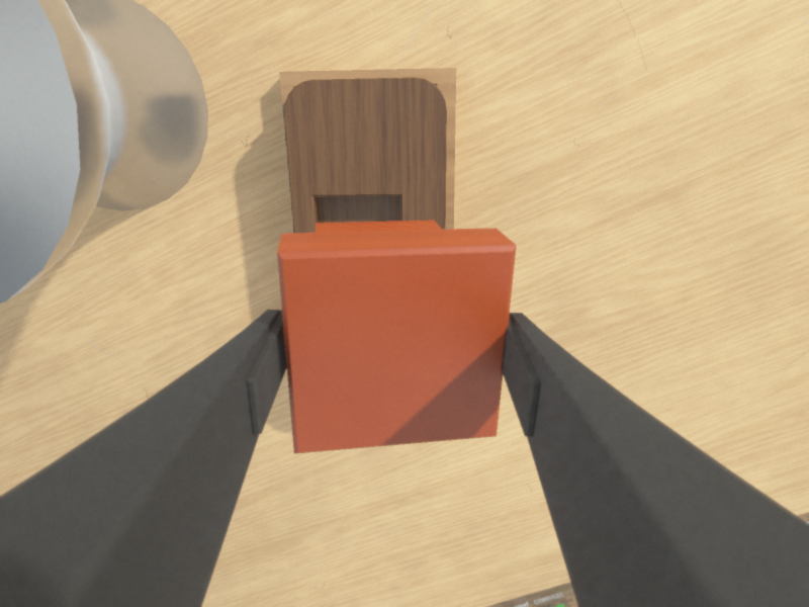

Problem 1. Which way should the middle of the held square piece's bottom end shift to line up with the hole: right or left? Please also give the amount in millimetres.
13 mm left

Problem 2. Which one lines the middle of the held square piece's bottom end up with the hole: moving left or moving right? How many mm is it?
13 mm left

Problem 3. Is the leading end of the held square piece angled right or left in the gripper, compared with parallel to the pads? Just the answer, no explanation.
Left

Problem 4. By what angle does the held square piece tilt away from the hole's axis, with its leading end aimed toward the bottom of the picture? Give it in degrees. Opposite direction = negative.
-3.7

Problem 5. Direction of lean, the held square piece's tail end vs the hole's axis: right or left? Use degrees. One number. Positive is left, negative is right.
-11.1

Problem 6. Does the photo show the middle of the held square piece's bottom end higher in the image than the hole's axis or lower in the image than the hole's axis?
Higher

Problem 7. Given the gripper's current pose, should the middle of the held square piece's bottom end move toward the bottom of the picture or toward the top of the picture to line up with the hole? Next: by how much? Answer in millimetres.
2 mm down

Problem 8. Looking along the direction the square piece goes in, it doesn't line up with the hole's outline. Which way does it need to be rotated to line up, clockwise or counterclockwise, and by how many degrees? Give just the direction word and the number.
counterclockwise 1.6

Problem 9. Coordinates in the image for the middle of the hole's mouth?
x=358, y=239

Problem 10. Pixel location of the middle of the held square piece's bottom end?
x=376, y=277

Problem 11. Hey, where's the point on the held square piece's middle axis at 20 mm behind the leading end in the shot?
x=384, y=303

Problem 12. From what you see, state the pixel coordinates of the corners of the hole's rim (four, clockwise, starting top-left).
x=313, y=197, x=399, y=196, x=401, y=279, x=319, y=280

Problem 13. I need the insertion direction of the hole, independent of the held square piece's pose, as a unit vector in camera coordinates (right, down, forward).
[0.04, -0.34, 0.94]

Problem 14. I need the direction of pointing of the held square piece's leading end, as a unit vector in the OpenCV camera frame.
[-0.15, -0.39, 0.91]

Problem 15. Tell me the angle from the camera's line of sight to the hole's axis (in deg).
14.6

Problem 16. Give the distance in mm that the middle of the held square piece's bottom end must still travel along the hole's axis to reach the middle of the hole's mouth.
Can't tell exactly when looking along the axis: roughly 58 to 81 mm. A look from the side would help.

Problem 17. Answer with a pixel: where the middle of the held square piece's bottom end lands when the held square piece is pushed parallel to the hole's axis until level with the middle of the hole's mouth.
x=389, y=234

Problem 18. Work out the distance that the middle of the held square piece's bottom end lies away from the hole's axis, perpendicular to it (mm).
13
